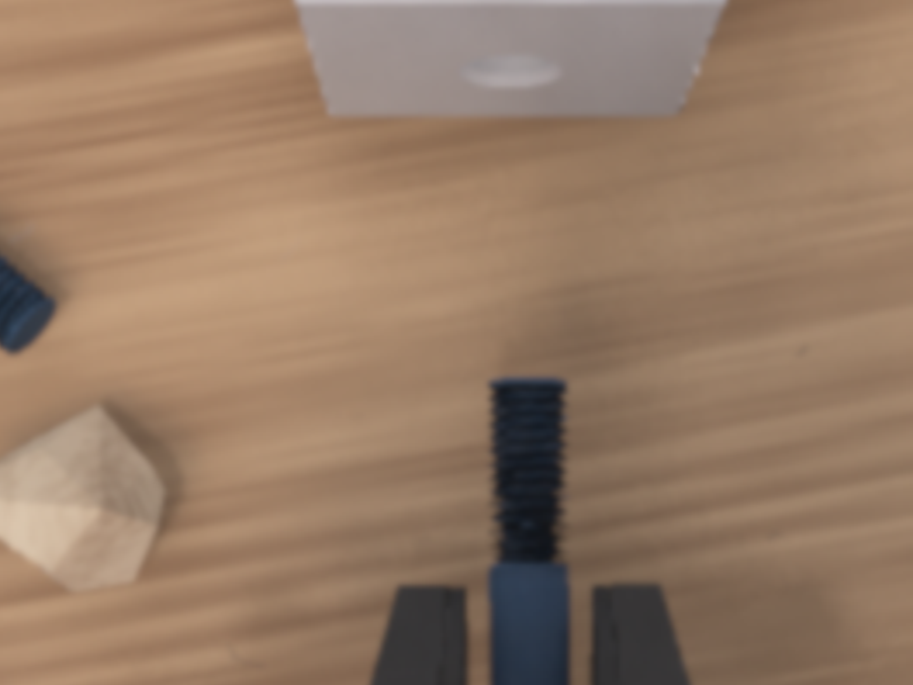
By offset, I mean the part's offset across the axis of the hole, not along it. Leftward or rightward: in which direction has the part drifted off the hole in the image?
Rightward
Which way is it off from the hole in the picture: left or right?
Right
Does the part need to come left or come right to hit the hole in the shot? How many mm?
Left, 1 mm
